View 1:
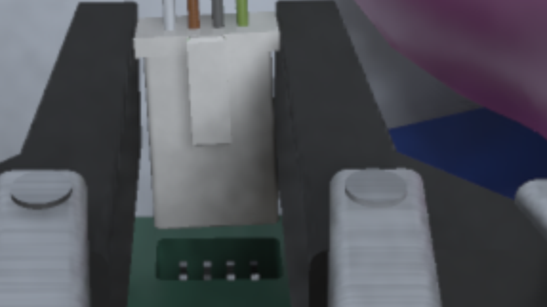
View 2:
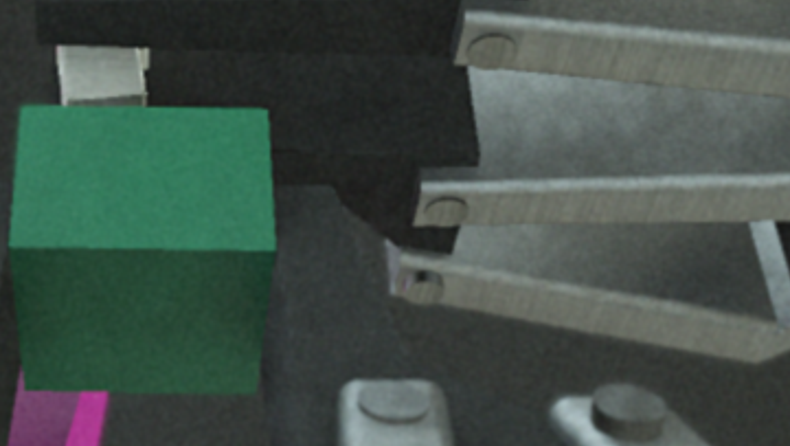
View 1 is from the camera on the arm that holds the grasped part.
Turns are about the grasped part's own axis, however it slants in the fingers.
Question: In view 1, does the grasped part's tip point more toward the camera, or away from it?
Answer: Away
